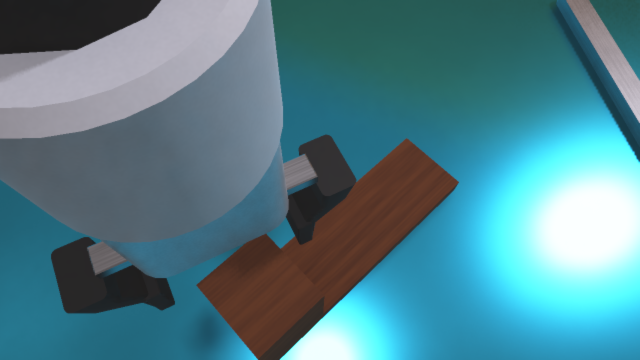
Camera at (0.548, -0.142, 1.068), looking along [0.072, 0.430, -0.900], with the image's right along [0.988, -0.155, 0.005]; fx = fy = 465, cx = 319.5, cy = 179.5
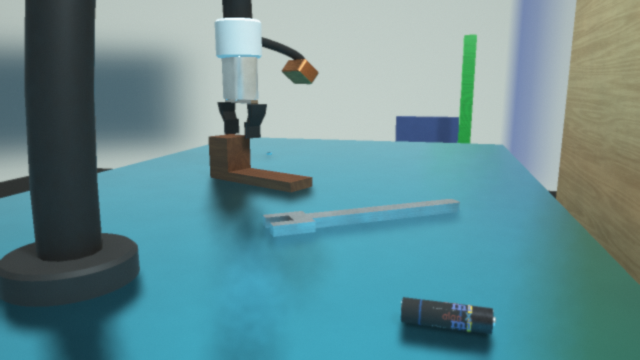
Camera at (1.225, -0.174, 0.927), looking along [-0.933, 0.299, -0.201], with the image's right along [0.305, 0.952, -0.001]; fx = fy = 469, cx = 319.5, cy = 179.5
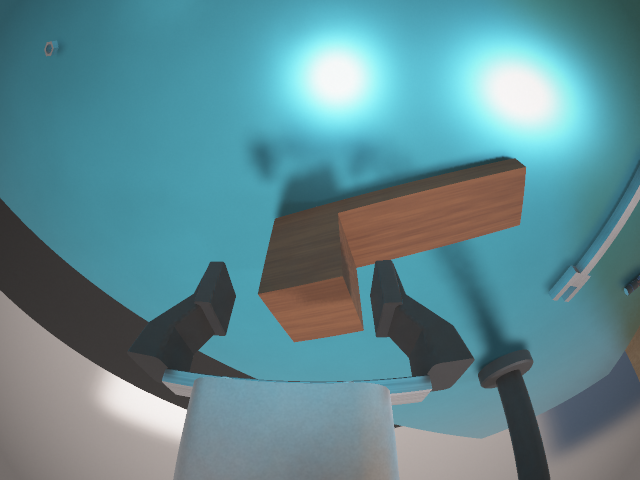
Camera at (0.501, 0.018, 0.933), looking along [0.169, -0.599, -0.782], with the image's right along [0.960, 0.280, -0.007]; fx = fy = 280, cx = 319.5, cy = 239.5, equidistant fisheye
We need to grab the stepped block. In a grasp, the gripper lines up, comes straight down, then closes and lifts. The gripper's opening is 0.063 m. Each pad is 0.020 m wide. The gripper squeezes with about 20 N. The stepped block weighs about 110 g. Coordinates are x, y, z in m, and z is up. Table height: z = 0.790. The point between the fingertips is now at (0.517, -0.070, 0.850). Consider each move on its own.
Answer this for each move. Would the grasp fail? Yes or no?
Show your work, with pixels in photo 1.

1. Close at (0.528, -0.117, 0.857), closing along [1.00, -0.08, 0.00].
Open fingertips: (186, 355) and (334, 344)
Their height above the table: 0.067 m
Way in: clear.
Between the pads: nothing. They close 0.006 m short of it.
Answer: Yes

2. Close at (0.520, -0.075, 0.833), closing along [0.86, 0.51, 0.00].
Open fingertips: (189, 311) and (290, 234)
Their height above the table: 0.043 m
Way in: clear.
The fingers overlap it by 0.019 m from their tips.
Width at the pads: 0.040 m
Once gripped, the pads press on it head-on.
Weight: about 110 g
Center of mass: (309, 268), 0.035 m horizontally from the middle of where it's gripped
The pads can hold that.
Answer: No

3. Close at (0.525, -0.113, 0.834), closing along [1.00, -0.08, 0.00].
Open fingertips: (193, 351) and (326, 341)
Their height above the table: 0.044 m
Way in: clear.
The fingers overlap it by 0.017 m from their tips.
They meet a corner or a slope.
That's too steep for friction to hold.
Answer: Yes

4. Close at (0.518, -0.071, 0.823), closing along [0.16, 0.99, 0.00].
Open fingertips: (235, 330) and (245, 214)
Their height above the table: 0.033 m
Way in: a finger hits the stepped block at (248, 337).
Answer: Yes
